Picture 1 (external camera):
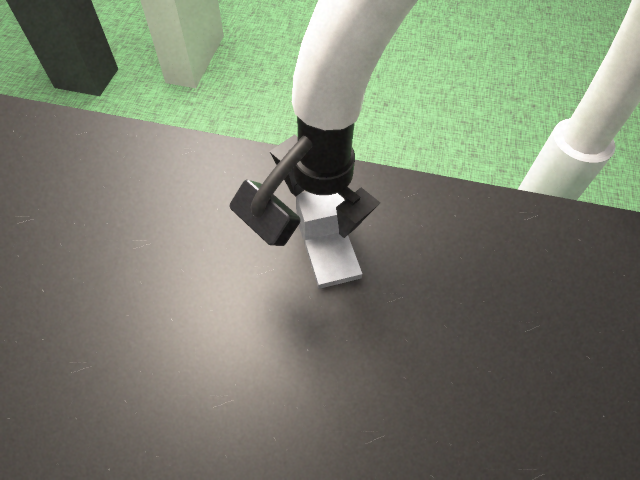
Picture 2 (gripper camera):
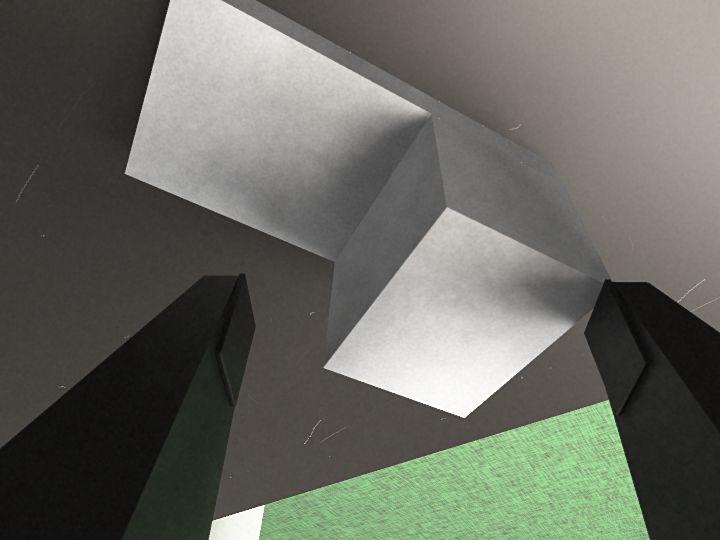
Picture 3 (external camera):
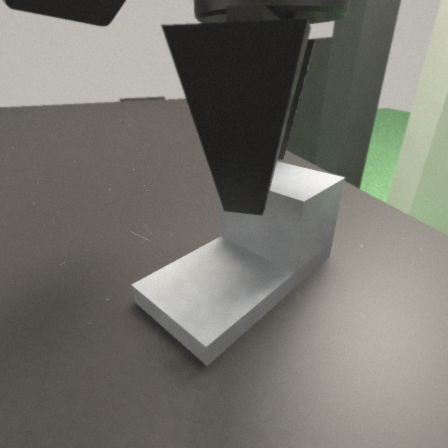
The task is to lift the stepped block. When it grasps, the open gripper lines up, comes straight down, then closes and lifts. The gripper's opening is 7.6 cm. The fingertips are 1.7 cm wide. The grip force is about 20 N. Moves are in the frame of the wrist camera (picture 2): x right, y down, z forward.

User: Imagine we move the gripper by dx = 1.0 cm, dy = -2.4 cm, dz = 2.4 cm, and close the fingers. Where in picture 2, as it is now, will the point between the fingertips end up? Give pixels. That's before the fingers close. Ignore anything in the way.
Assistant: (449, 207)

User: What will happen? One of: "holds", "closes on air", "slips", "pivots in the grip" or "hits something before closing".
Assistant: holds

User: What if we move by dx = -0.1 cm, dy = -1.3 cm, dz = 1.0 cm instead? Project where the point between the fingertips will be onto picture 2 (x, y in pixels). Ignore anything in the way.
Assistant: (411, 247)

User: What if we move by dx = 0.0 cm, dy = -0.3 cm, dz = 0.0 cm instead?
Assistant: (420, 290)
